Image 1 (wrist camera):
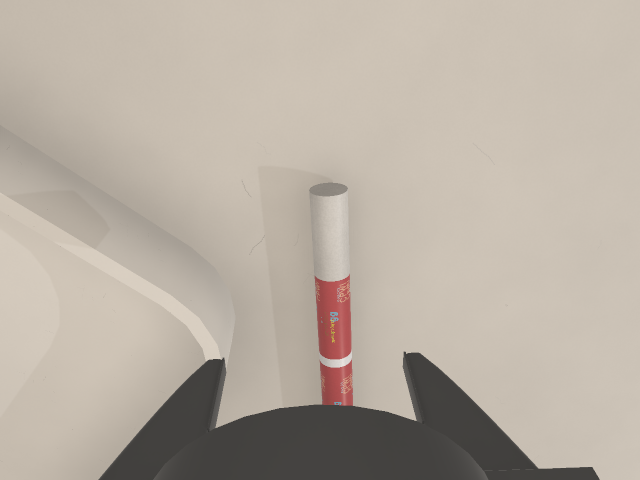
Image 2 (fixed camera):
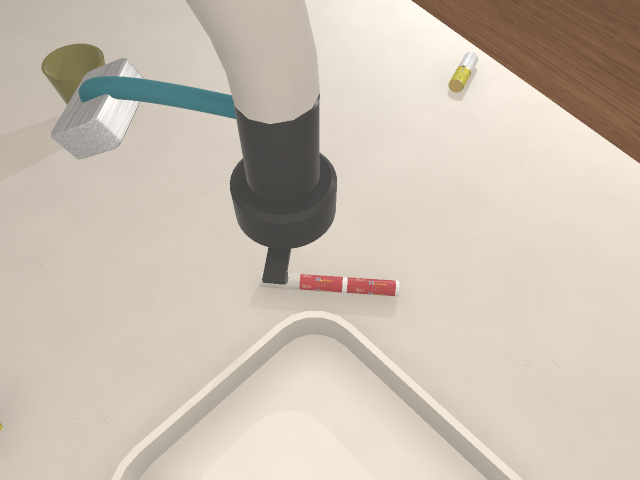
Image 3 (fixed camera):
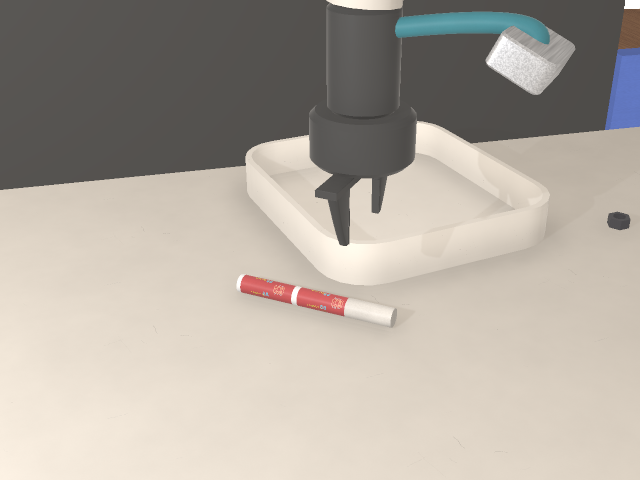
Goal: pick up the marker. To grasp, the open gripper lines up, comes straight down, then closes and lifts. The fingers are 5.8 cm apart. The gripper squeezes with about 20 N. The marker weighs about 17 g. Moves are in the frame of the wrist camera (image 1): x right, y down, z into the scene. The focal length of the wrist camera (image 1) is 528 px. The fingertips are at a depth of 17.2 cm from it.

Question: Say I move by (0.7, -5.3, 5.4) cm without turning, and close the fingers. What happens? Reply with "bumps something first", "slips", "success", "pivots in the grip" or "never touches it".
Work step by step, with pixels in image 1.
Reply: Open fingertips: (265, 210) and (400, 206)
Their height above the table: 0.7 cm
Way in: clear.
The fingers overlap it by 0.9 cm from their tips.
Width at the pads: 1.6 cm
Once gripped, the pads press on it head-on.
Weight: about 17 g
Center of mass: (334, 326), 6.0 cm horizontally from the middle of where it's gripped
The pads can hold that.
Answer: success

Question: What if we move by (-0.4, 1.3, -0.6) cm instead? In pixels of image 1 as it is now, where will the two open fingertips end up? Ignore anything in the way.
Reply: (210, 410) and (394, 403)

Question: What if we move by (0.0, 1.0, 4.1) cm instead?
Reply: (243, 365) and (387, 360)

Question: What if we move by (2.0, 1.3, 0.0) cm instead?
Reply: (286, 404) and (464, 398)

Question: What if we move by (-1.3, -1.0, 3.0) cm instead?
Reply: (206, 319) and (357, 314)
